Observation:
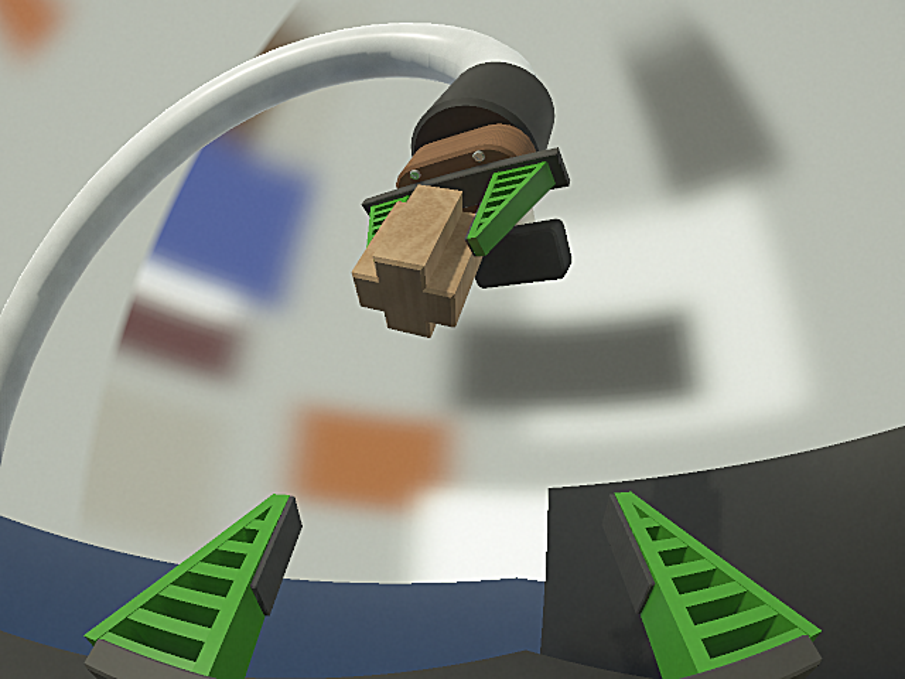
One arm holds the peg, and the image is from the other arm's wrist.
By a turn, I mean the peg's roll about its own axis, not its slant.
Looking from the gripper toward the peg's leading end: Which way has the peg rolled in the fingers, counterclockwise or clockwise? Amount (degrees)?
counterclockwise, 26 deg
